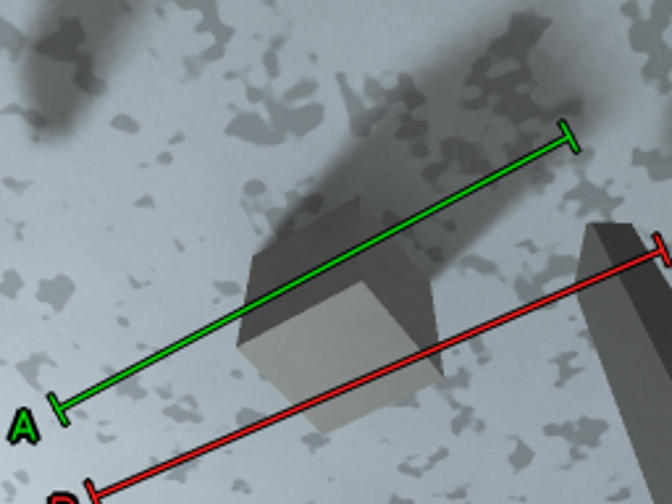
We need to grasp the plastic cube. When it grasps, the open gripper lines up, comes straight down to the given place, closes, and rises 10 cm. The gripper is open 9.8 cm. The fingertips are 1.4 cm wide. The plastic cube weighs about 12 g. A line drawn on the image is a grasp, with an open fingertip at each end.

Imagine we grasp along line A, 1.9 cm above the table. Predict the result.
It's held firmly, and lifts cleanly.
